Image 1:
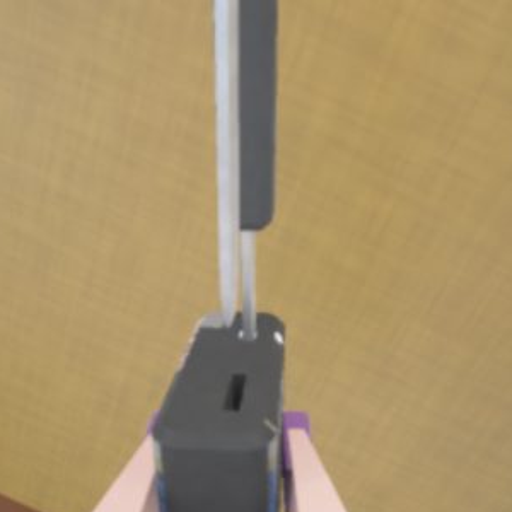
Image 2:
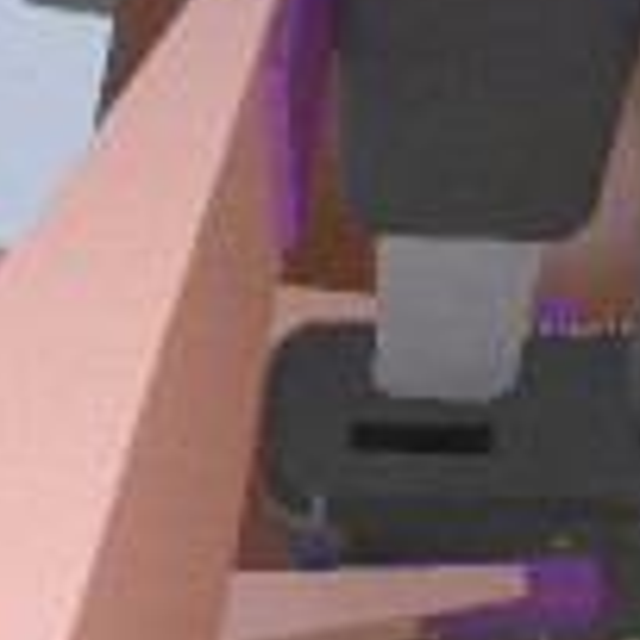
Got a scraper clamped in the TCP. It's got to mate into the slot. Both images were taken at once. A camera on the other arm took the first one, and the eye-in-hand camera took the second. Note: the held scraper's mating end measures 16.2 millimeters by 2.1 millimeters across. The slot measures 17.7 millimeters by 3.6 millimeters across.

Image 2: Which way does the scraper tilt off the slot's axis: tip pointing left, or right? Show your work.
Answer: Tip at (441, 394)
50 mm back along its center line: (458, 258)
If it were straight, that would be at (431, 254)
The difference has a component of 26.9 px right
At about 9.99 px/mm, that's 26.9 / 9.99 = 2.7 mm
Its back end leans asin(2.7 / 50) = 3° that way, so its tip points left
So: left
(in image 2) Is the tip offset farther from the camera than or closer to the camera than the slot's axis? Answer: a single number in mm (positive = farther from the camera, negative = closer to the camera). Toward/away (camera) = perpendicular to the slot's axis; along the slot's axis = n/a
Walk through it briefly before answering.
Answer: Image 2: tip at (441, 394), slot at (422, 437)
Image 1: tip at (230, 318), slot at (235, 389)
Let g be the gap along the axis, d the offset away from image 2's camera, and s the offset to the right in image 2
s ≈ 2.9 mm
In image 2 it looks 4.7 mm out along the axis: 0.26 g + 0.97 d - 0.02 s = 4.7
In image 1 it looks 15.3 mm out along the axis: 0.88 g - 0.01 d + 0.47 s = 15.3
Solving: g = 15.8 mm, d = 0.7 mm
So: 0.7
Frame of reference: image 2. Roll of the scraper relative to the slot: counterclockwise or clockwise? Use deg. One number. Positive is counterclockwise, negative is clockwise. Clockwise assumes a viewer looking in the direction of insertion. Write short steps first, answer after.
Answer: Across its tip, its midline runs from (397, 393) to (485, 396)
Matched to the slot, that would run from (397, 393) to (485, 396)
So it's rolled about 0°
So: 0
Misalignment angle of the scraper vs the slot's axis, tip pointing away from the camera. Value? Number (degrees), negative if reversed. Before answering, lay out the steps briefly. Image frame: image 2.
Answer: If it were straight, the scraper would be seen about 16° from end-on
It's seen about 16° from end-on
Its back end leans 16 - 16 = 0°
So: 0
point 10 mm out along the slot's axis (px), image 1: (234, 349)
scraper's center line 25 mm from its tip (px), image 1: (229, 195)
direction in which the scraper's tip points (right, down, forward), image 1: [-0.01, 0.89, 0.46]
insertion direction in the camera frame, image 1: [0.00, 0.86, 0.50]
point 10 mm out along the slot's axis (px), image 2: (419, 416)
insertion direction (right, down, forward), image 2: [-0.04, 0.49, 0.87]
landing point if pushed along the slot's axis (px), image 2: (444, 429)
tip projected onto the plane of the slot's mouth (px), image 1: (232, 384)
